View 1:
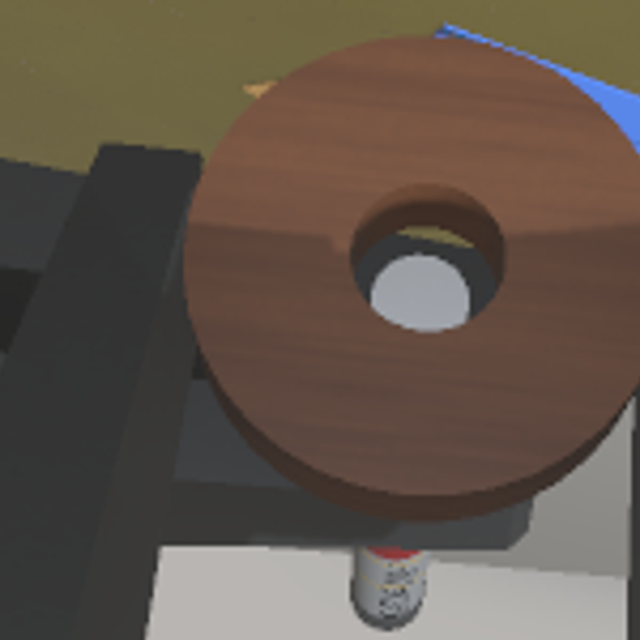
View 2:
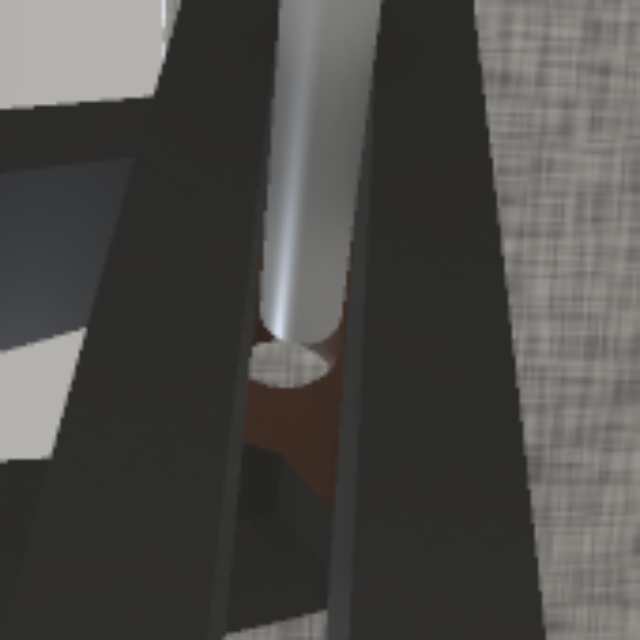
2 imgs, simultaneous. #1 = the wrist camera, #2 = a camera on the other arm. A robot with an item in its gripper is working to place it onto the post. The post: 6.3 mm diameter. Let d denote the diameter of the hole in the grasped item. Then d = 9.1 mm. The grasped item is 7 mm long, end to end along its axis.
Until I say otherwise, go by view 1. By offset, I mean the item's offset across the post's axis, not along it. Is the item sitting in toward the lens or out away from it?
in
